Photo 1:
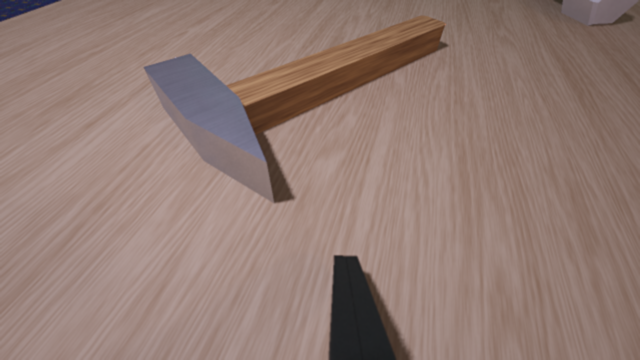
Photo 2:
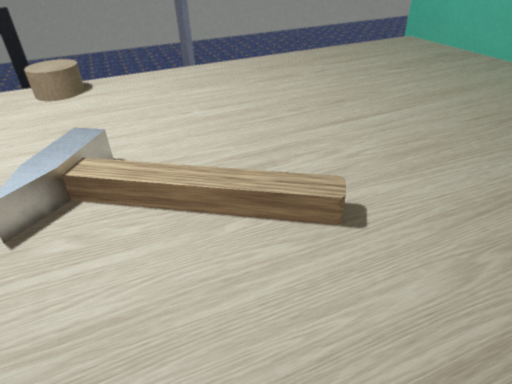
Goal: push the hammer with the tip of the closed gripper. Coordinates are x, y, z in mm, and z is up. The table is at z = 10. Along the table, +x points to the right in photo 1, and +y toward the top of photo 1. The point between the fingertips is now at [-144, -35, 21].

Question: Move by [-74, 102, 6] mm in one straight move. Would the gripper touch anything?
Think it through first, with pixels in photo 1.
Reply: Path of the gripper's tip: [344, 269] to [215, 104]
Height above the table: 11 mm to 17 mm
After 49 mm, a finger hits the hammer at [268, 174].
Answer: Yes.
